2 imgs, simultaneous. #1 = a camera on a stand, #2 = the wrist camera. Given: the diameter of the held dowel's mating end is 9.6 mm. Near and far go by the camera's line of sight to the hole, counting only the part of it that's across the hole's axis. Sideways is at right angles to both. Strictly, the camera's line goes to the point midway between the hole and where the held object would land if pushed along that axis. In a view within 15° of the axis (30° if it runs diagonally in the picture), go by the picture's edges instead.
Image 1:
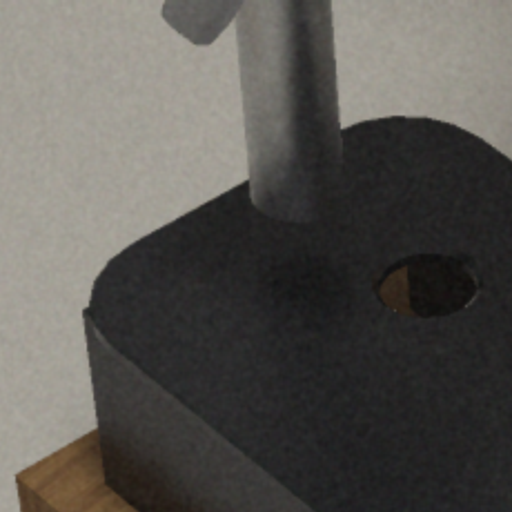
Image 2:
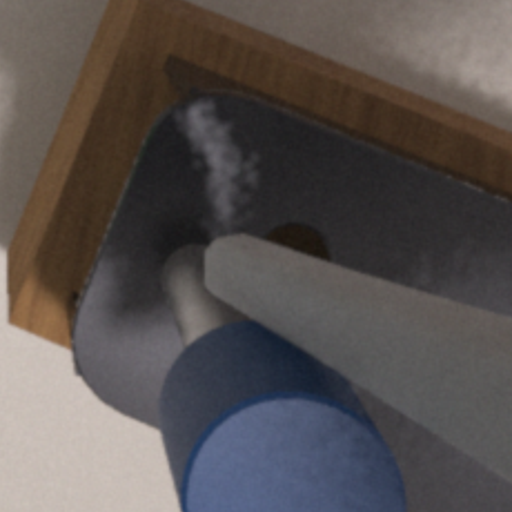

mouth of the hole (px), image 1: [427, 280]
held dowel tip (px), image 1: [297, 191]
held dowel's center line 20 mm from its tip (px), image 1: [284, 33]
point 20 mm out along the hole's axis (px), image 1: [418, 126]
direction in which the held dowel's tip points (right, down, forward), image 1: [0.00, 0.66, 0.75]
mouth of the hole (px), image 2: [294, 262]
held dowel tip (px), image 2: [197, 279]
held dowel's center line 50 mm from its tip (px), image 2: [280, 473]
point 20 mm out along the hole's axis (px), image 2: [332, 320]
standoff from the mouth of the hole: 6.7 mm
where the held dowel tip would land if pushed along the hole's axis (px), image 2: [189, 261]
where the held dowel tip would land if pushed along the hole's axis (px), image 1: [301, 241]
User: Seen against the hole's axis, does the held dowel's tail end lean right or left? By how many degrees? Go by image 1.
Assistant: 0 degrees
